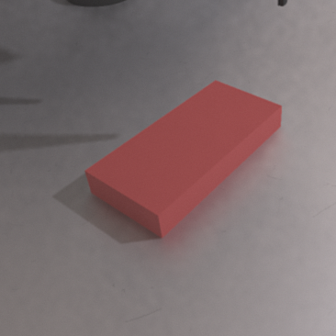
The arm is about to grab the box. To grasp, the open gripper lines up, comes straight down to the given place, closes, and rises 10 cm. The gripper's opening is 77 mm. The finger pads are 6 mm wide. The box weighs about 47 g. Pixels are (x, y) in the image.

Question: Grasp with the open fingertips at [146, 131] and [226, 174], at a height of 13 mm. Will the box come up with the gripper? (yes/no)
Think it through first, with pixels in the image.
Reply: Way in: clear.
The fingers overlap it by 7 mm from their tips.
Width at the pads: 66 mm
Once gripped, the pads press on it head-on.
Weight: about 47 g
Center of mass: [193, 146], 11 mm horizontally from the middle of where it's gripped
The pads can hold that.
Answer: yes
